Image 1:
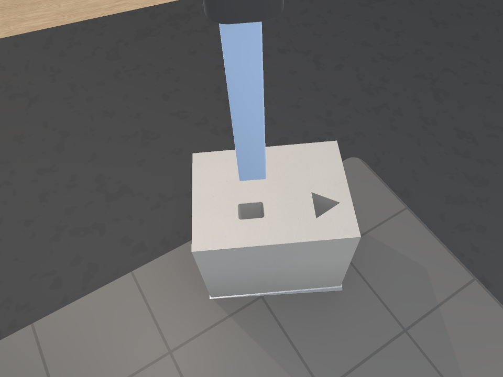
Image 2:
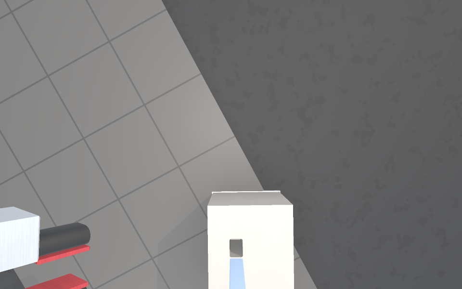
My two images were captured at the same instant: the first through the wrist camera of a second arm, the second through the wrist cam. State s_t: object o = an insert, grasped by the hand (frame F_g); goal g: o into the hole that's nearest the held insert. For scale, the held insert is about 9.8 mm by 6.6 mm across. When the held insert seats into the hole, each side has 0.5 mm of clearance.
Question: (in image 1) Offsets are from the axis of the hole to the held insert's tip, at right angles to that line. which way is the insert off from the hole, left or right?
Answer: right
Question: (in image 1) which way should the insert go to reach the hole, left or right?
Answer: left
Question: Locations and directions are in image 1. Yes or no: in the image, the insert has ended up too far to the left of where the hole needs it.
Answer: No
